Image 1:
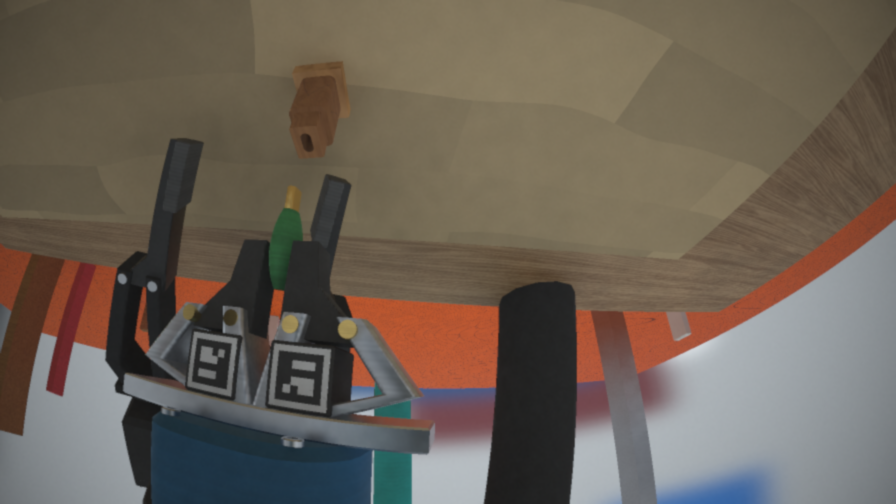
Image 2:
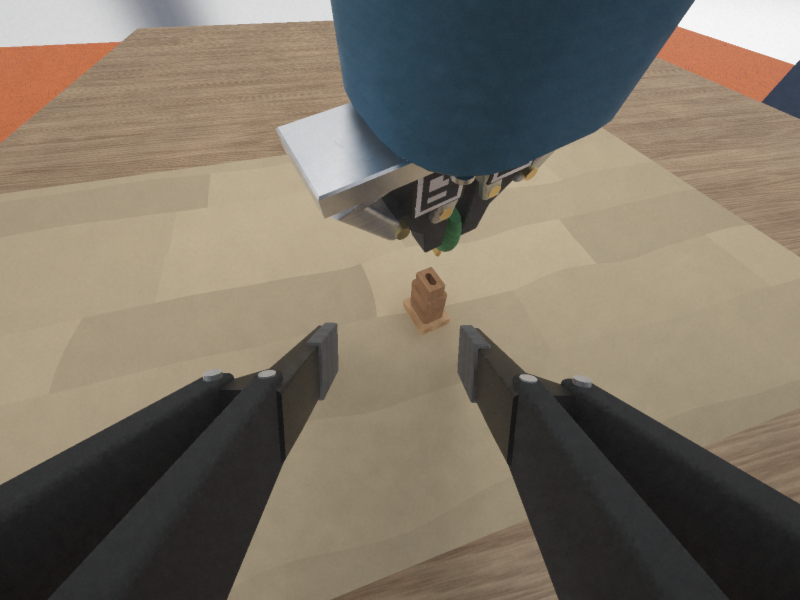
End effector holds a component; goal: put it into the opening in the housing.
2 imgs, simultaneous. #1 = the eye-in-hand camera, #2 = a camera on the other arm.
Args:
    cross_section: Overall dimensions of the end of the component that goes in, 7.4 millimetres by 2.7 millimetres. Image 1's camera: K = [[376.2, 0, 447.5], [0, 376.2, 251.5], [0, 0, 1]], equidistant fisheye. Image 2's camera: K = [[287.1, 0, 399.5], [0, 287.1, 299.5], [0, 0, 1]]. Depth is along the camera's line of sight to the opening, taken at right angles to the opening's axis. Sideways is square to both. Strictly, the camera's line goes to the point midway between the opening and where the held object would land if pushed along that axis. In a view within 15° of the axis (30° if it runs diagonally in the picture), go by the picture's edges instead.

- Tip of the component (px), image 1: [294, 189]
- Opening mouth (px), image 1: [307, 142]
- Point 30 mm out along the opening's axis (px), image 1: [289, 214]
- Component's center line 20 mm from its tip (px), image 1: [285, 255]
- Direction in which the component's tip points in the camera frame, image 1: [0.05, -0.98, 0.18]
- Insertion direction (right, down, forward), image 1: [-0.06, -0.85, 0.52]
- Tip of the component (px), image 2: [434, 249]
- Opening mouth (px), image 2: [430, 279]
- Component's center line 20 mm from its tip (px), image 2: [445, 227]
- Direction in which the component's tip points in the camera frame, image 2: [-0.09, 0.25, 0.96]
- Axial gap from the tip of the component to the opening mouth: 21 mm
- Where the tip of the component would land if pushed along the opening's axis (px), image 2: [430, 279]
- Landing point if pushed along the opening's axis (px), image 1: [307, 142]
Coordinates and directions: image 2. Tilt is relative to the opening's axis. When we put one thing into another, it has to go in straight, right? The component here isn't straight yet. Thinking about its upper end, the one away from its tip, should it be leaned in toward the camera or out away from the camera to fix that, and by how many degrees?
Out away from the camera, 20 degrees.
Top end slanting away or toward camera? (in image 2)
toward
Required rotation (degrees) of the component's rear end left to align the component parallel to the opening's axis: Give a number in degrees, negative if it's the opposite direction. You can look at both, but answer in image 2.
8
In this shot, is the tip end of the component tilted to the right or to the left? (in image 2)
It's tilted to the left.
